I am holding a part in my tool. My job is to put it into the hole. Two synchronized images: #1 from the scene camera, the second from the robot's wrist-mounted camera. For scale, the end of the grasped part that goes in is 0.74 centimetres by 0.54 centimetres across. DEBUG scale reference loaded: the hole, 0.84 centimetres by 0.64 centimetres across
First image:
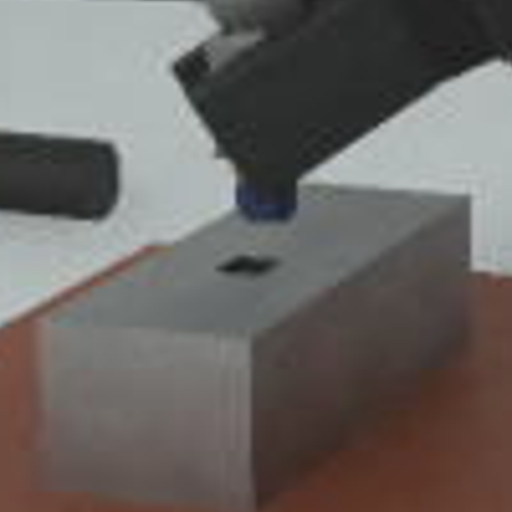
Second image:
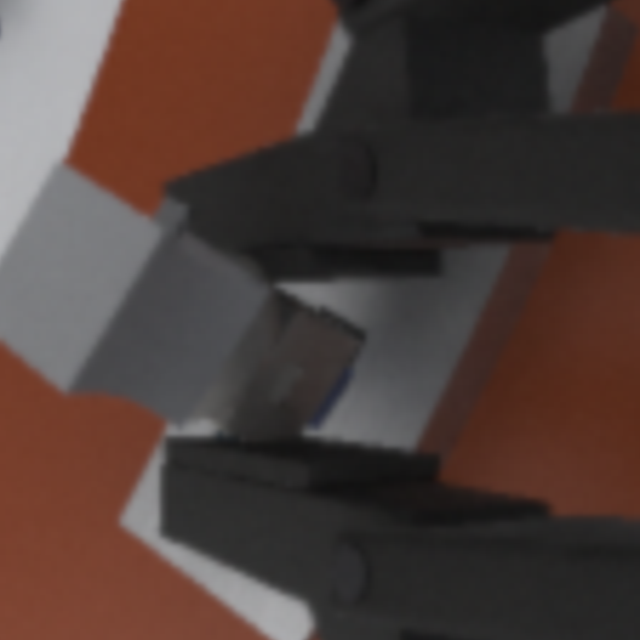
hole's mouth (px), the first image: [248, 266]
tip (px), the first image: [268, 222]
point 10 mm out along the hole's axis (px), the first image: [247, 192]
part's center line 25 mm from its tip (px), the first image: [256, 31]
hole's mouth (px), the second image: [328, 352]
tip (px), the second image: [326, 392]
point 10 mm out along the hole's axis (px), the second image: [295, 360]
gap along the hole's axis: 6.7 mm
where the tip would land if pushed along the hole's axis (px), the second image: [347, 386]
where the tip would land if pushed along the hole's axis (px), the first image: [268, 272]
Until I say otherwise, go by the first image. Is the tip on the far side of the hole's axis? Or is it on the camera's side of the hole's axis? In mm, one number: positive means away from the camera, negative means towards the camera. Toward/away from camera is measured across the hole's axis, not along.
-3.5
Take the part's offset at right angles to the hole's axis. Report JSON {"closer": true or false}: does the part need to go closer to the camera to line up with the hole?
{"closer": false}
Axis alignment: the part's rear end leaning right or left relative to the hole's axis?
left
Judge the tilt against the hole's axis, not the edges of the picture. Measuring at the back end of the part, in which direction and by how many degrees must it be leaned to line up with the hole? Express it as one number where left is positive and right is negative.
-3°
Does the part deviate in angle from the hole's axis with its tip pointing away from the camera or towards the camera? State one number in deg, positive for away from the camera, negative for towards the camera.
-15
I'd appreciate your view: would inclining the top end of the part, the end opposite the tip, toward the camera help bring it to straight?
Yes
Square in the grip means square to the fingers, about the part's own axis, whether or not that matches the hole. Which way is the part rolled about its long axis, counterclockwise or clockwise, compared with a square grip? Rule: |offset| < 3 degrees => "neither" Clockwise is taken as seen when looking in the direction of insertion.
clockwise
